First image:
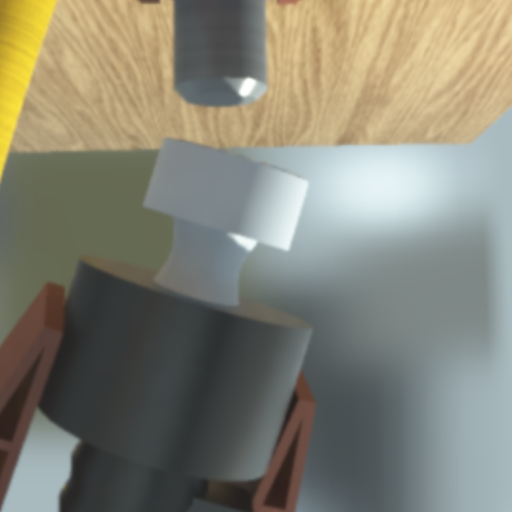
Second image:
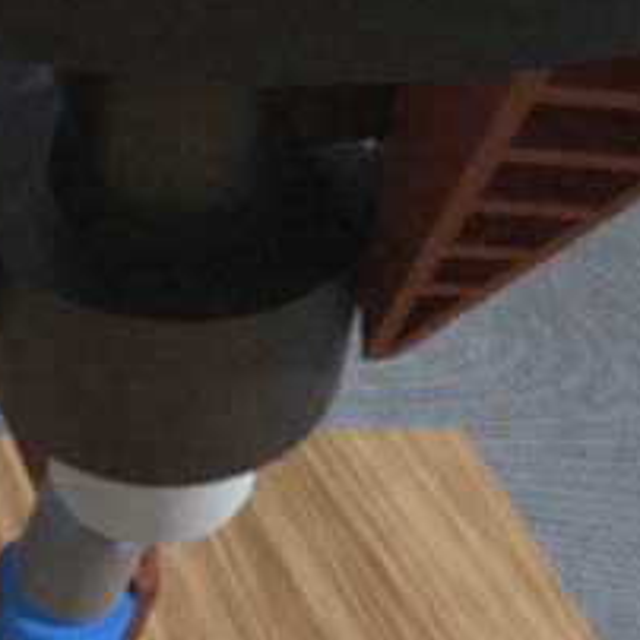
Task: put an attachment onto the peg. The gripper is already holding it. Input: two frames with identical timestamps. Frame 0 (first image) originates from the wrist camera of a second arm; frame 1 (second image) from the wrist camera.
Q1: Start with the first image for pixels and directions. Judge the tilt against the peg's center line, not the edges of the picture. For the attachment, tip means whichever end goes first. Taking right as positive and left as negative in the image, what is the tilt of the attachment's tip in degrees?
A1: 17°
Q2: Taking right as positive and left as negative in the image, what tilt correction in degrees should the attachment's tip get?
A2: -17°
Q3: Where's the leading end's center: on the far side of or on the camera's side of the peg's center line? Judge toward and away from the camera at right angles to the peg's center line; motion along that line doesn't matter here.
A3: Far side
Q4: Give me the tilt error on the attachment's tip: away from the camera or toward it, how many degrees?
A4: Toward the camera, 4°
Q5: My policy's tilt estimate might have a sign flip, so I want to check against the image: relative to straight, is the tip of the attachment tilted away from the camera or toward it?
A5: The tip is tilted toward the camera.
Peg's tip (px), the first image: (220, 100)
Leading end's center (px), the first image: (236, 159)
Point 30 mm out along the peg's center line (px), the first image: (221, 282)
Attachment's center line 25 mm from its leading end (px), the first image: (192, 302)
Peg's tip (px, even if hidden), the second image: (103, 493)
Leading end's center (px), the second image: (151, 461)
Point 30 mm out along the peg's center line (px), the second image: (177, 320)
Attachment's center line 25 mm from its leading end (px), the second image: (161, 326)
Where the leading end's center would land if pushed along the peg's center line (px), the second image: (128, 511)
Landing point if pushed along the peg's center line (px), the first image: (235, 103)
